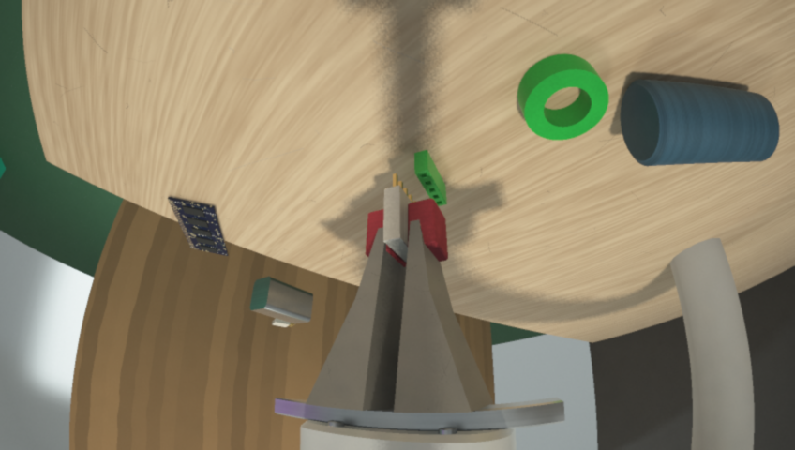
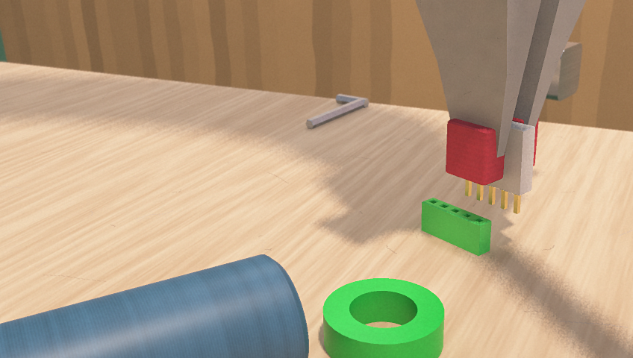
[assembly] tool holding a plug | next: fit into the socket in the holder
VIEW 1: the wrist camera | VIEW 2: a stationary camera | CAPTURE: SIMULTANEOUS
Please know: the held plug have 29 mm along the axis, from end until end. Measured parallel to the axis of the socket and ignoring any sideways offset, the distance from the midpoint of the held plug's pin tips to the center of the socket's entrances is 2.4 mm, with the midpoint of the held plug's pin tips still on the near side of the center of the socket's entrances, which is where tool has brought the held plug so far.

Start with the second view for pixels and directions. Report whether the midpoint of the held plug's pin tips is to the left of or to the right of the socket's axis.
Right

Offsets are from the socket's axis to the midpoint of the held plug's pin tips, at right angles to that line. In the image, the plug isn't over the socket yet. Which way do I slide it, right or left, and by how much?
Left, 11.8 mm

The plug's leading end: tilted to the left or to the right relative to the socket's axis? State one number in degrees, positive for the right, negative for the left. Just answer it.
1

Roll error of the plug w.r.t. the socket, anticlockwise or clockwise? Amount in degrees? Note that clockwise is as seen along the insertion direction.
0°

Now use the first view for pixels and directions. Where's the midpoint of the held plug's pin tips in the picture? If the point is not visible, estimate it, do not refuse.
[405, 189]

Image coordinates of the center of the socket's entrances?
[432, 190]

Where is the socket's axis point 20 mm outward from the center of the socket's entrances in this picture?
[434, 231]

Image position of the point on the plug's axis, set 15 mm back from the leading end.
[406, 220]

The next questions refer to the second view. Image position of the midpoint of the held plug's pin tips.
[491, 203]

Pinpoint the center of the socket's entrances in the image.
[455, 210]

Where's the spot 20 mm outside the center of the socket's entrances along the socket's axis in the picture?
[457, 154]

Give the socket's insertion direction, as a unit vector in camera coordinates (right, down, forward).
[0.03, 0.93, 0.36]

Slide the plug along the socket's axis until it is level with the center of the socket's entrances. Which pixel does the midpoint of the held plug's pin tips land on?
[491, 210]

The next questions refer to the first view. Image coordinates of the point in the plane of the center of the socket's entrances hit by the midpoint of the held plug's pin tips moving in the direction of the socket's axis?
[405, 184]
